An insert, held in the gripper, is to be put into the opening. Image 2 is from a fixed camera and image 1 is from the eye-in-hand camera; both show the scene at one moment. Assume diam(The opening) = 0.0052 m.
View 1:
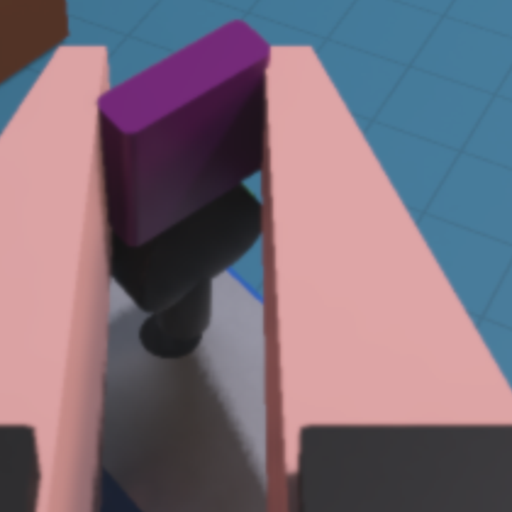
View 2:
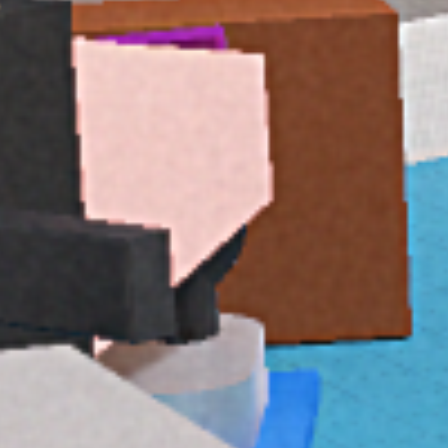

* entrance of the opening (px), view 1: (170, 333)
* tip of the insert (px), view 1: (183, 317)
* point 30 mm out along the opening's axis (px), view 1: (162, 57)
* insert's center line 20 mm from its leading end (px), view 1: (184, 171)
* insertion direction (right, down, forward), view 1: [0.00, 0.74, 0.67]
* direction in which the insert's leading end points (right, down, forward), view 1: [-0.02, 0.64, 0.77]
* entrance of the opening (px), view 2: (181, 339)
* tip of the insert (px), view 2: (198, 333)
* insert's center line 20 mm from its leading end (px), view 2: (172, 142)
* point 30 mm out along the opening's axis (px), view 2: (167, 42)
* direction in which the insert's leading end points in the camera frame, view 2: [0.15, 0.97, 0.21]
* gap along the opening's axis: 0.5 mm
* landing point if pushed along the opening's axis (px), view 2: (198, 337)
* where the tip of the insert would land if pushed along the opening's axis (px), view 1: (183, 320)
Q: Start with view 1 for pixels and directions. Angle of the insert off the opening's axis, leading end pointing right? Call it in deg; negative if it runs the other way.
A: -1
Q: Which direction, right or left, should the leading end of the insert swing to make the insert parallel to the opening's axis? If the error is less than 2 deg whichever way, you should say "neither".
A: neither
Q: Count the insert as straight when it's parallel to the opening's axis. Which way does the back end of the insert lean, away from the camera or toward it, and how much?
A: Toward the camera, 8 degrees.
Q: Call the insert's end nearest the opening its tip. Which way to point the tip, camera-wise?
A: Toward the camera.
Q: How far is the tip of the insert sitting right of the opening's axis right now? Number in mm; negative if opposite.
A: 1.1
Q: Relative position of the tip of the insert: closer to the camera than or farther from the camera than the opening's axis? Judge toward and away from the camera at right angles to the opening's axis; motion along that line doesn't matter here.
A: farther
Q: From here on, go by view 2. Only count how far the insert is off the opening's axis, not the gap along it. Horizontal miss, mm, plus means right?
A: 1.7 mm
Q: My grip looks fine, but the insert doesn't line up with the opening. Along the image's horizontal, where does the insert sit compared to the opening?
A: To the right of it.
